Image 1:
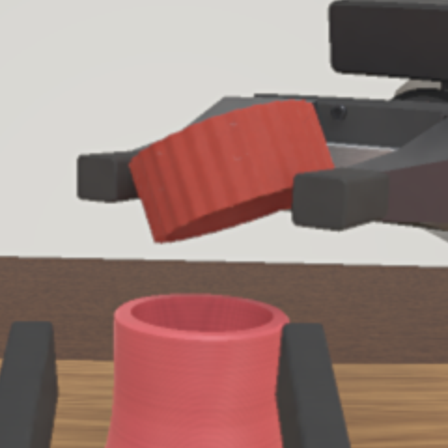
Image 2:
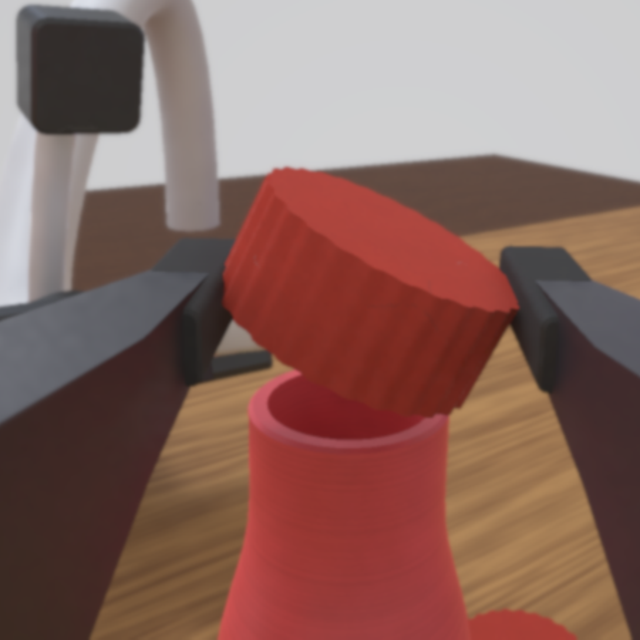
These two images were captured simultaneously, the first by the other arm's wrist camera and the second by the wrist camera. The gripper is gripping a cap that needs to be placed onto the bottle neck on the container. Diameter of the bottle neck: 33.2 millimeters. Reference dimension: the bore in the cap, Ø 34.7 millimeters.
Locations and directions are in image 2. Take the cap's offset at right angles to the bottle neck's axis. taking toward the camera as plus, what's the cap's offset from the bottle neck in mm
+15 mm
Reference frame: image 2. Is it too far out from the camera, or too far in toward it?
Too far in toward the camera, 15 mm.
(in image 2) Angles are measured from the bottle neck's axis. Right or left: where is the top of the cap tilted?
right
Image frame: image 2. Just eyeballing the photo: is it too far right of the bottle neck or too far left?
It's too far left.
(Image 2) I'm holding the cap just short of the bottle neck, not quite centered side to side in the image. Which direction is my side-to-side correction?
Rightward.
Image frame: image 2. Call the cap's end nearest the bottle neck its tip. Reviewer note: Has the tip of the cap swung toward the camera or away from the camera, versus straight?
The tip has swung 3° away from the camera.
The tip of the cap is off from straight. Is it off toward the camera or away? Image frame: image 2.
away
